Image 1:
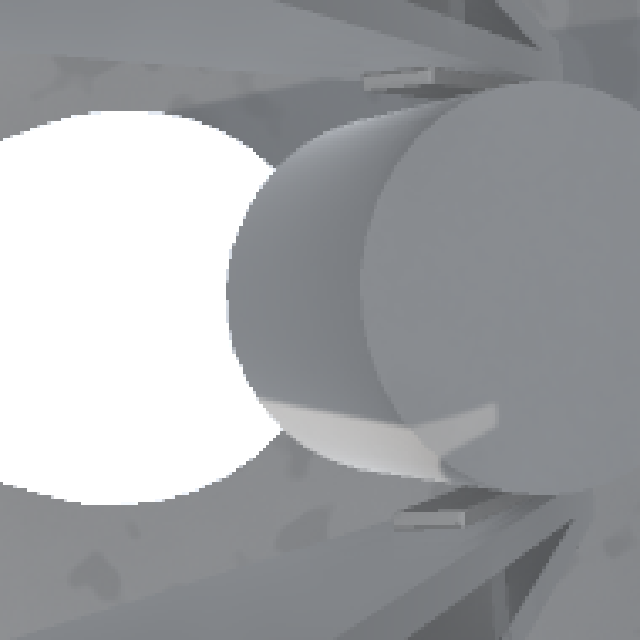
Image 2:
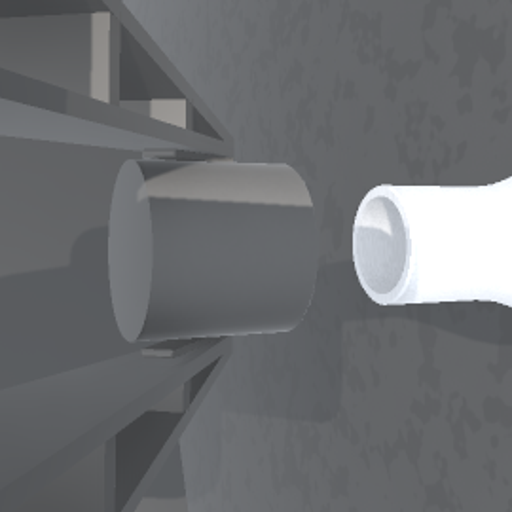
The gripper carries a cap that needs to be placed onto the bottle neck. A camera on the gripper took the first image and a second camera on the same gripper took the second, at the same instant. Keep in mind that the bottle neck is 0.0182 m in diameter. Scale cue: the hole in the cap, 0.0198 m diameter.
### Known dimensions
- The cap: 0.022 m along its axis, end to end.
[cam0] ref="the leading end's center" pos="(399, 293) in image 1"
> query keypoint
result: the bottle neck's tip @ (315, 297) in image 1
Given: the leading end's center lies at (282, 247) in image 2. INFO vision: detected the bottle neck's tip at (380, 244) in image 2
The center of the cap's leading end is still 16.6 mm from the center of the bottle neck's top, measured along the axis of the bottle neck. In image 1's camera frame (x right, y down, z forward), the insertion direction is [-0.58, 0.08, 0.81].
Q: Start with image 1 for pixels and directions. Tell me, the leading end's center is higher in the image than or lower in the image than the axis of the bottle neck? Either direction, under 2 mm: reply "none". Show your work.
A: Leading end at (399, 293), bottle neck at (315, 297)
Gap along the axis ≈ 16.6 mm
Pushed straight on, it lands at (308, 297)
Its miss has a component of 0.5 px up in the image
Scale that way ≈ 13.41 px/mm
Offset = 0.5 / 13.41 = 0.0 mm
Answer: none
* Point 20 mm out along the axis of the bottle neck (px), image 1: (428, 292)
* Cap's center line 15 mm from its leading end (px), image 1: (500, 288)
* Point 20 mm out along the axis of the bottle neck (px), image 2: (258, 247)
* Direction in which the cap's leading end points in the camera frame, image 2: [0.89, 0.01, 0.45]
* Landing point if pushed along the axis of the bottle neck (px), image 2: (382, 245)
